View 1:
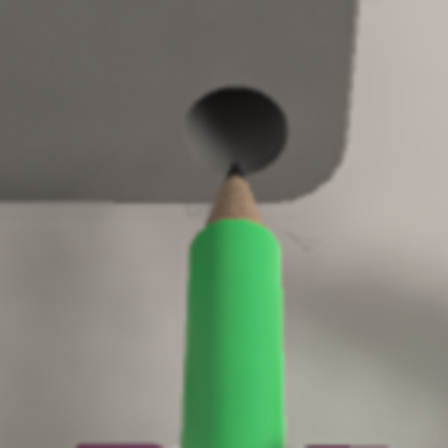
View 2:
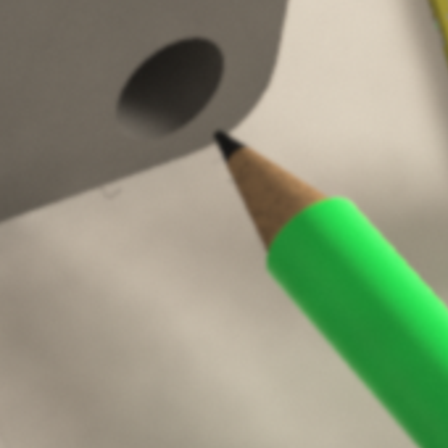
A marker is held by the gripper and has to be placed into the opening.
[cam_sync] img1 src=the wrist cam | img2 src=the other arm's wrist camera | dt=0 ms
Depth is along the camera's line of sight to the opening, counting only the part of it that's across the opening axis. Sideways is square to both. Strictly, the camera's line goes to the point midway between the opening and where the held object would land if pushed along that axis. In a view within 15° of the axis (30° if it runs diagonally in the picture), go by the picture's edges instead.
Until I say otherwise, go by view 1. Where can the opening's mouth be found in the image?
[235, 132]
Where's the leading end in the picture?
[235, 166]
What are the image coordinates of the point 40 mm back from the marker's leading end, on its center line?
[233, 388]
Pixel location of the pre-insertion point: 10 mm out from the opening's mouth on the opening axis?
[235, 178]
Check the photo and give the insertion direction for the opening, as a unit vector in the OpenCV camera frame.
[0.01, -0.78, 0.63]
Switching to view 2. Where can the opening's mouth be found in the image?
[170, 89]
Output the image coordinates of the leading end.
[217, 133]
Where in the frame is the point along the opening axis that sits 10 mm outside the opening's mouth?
[220, 146]
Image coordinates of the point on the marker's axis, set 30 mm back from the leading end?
[381, 319]
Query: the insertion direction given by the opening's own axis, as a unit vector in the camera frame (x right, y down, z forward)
[-0.53, -0.66, 0.54]
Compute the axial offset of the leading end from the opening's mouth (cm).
0.9 cm
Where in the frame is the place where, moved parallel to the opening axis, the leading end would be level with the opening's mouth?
[171, 81]
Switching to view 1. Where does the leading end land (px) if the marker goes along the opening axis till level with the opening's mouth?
[235, 124]
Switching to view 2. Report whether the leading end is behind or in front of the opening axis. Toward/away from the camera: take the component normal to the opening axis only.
In front
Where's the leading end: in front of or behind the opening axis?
In front
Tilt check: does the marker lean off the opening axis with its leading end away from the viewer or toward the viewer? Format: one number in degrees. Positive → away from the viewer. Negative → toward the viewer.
0
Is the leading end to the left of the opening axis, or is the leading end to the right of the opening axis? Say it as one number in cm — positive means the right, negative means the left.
0.1
